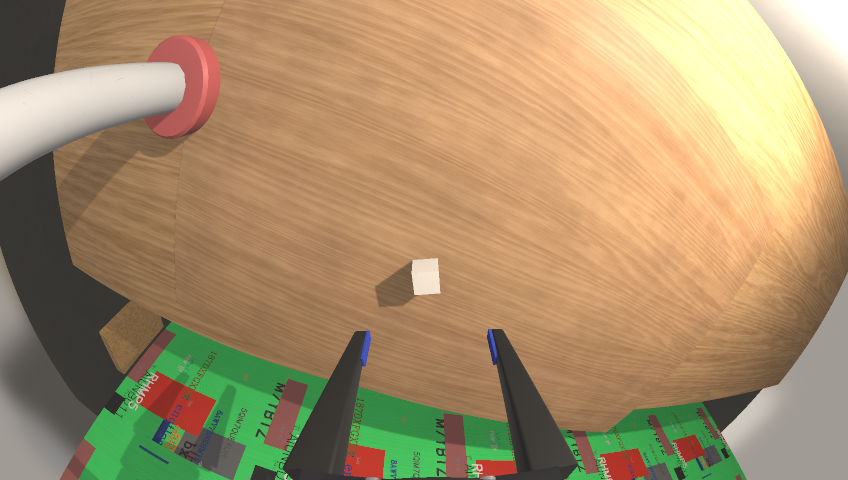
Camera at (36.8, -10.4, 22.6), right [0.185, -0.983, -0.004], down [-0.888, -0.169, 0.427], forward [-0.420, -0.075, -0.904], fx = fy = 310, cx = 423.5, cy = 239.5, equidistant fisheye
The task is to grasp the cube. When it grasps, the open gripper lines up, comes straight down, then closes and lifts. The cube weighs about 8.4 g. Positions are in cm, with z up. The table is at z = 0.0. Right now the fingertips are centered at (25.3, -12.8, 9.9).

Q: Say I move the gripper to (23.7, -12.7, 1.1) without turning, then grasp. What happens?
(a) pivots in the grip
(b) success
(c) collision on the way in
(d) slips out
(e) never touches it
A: b

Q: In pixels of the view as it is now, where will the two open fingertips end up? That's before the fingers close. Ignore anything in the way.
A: (382, 275) and (461, 274)
